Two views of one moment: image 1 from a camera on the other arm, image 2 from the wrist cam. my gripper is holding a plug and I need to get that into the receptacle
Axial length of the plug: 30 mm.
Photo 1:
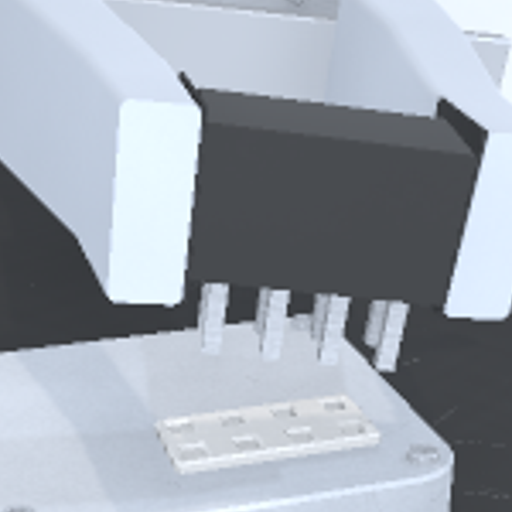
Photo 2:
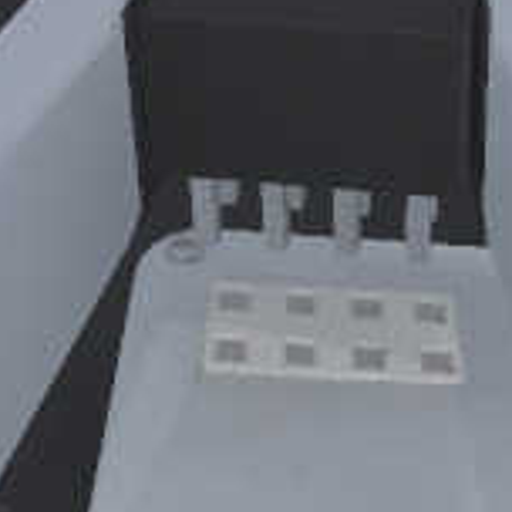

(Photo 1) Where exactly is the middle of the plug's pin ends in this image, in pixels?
[294, 346]

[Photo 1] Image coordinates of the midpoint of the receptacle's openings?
[266, 426]

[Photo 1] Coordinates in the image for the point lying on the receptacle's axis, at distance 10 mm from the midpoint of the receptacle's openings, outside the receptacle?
[266, 362]

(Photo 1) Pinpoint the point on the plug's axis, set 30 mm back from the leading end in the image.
[333, 120]

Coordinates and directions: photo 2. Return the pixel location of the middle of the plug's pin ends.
[319, 226]

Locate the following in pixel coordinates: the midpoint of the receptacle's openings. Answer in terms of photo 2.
[334, 328]

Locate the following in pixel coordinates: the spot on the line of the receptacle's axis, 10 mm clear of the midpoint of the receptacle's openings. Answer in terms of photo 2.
[344, 262]

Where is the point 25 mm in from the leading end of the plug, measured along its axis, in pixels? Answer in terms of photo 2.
[313, 32]

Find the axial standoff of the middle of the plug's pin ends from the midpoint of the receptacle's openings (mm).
13 mm

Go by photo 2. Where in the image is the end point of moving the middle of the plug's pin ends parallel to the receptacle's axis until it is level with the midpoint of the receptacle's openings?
[307, 311]

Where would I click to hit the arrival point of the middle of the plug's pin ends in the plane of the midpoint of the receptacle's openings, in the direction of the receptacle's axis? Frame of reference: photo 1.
[293, 430]

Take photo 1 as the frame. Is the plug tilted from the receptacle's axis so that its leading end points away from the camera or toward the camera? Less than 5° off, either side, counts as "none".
none

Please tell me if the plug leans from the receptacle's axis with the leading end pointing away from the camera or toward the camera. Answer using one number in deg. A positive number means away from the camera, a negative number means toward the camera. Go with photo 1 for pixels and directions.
1

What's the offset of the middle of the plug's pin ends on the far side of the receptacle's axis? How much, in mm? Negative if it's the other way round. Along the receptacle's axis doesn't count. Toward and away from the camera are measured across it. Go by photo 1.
-1

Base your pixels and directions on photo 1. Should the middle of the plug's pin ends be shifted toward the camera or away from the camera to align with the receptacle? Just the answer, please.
Away

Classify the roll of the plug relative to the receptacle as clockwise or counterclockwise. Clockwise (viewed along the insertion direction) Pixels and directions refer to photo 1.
Clockwise

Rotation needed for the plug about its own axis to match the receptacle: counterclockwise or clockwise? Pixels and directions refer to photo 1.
Counterclockwise

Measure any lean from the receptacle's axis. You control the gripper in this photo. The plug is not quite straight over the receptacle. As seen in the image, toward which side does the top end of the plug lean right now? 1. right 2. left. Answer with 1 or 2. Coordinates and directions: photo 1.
1

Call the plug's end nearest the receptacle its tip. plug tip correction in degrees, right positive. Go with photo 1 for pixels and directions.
9

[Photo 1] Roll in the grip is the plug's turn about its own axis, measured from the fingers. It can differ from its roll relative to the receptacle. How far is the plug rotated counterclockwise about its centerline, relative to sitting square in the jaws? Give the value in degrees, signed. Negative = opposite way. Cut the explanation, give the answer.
-8

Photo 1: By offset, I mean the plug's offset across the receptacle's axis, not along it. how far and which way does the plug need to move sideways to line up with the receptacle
4 mm left

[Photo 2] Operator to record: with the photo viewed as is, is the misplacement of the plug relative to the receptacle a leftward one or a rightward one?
Leftward

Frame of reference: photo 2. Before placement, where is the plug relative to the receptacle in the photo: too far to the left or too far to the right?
It's too far to the left.

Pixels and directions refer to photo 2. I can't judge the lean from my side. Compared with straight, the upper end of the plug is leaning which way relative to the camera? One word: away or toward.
away

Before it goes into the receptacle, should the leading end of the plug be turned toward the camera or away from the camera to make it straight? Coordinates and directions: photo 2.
away
